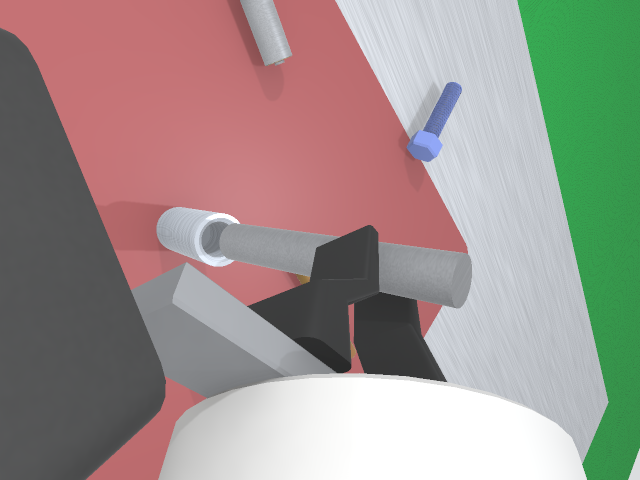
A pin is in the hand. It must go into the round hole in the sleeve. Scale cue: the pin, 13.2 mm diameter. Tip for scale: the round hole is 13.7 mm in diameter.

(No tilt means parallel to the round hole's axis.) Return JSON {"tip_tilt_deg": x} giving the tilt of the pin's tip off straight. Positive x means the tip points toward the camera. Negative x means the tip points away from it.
{"tip_tilt_deg": 12}

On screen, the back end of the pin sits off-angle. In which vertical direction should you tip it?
Down

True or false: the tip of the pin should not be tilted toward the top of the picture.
False

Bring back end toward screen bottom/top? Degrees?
Toward screen bottom, 3°

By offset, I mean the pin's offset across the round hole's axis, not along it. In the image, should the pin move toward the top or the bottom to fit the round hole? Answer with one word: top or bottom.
bottom

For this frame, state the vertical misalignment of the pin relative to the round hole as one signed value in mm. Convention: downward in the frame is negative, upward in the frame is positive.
+0.8 mm

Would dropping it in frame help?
Yes
